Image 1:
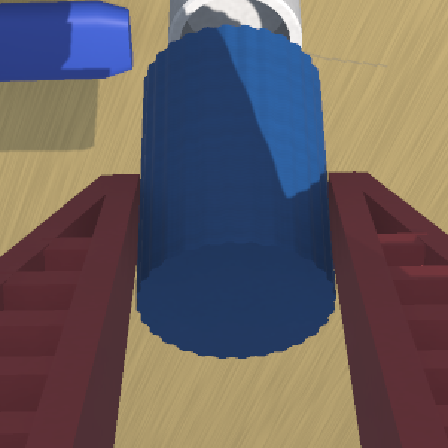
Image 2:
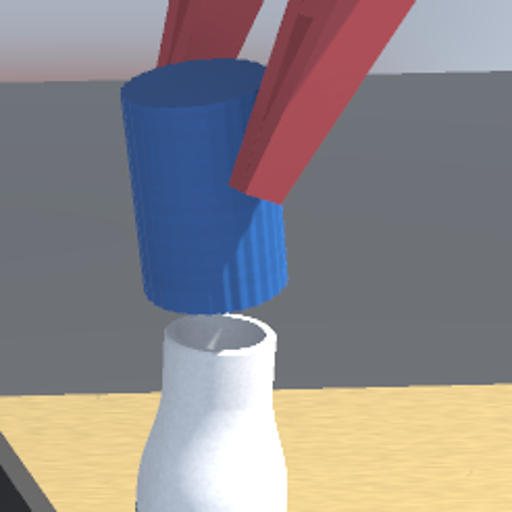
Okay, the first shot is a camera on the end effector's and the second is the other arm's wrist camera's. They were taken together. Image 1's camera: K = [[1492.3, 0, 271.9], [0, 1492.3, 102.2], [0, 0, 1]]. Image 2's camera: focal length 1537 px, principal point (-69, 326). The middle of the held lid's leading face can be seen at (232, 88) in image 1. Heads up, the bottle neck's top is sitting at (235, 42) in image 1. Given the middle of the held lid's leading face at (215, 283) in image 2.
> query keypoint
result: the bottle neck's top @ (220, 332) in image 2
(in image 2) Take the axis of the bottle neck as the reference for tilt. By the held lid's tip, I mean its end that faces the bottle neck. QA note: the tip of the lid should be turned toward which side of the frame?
Left
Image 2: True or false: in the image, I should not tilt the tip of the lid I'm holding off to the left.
False
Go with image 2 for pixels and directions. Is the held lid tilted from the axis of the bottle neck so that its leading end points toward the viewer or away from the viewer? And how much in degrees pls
5 degrees away
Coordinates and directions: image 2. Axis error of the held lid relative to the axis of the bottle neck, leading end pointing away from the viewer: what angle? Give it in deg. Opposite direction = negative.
5
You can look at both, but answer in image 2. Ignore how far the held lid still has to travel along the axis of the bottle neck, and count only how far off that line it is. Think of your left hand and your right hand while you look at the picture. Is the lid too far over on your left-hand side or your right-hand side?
It's too far over on the left-hand side.
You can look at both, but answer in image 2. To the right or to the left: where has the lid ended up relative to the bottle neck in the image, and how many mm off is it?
To the left, 1.1 mm
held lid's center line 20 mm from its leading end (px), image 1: (234, 218)
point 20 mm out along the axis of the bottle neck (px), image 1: (236, 145)
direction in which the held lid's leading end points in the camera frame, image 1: [-0.03, -0.73, 0.68]
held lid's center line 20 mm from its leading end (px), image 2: (202, 158)
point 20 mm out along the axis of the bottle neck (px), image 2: (226, 206)
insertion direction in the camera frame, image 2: [0.02, 0.93, 0.38]
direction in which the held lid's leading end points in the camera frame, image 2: [0.17, 0.89, 0.43]
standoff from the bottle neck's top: 8.0 mm
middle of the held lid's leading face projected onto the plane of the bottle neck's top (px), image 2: (212, 332)
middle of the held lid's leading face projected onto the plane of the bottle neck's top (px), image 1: (231, 49)
